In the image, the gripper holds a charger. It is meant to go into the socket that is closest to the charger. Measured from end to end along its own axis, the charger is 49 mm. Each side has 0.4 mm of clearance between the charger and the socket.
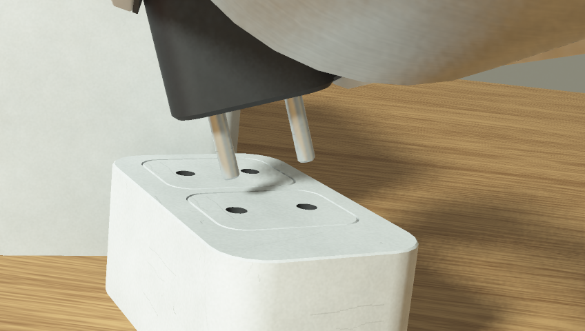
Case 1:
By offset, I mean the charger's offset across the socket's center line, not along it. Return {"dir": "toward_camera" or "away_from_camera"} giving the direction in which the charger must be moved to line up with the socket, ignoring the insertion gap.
{"dir": "toward_camera"}
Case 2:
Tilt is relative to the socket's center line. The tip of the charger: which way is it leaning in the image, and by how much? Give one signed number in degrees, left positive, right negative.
-18°
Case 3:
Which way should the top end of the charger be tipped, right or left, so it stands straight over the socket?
It should be tipped right.
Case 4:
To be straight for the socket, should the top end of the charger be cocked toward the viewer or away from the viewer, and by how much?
Toward the viewer, 2°
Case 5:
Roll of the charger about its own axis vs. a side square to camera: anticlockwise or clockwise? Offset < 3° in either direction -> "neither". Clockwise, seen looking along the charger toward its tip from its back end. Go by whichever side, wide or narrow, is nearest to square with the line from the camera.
neither
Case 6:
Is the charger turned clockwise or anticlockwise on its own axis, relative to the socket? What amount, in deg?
Clockwise, 23°
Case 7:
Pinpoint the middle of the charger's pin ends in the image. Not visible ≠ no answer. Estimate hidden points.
[269, 169]
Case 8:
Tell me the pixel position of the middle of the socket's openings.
[272, 208]
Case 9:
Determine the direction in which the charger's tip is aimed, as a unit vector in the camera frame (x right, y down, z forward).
[0.21, 0.96, 0.20]
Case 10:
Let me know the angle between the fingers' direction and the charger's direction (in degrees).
79°
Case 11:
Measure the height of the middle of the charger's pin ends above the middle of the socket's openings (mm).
8.3 mm
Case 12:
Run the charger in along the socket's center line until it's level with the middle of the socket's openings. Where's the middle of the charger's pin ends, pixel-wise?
[266, 202]
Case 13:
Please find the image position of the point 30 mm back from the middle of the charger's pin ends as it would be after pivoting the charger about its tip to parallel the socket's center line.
[281, 47]
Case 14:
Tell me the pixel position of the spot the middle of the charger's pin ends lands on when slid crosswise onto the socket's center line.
[275, 175]
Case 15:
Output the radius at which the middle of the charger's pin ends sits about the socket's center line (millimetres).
5.3 mm
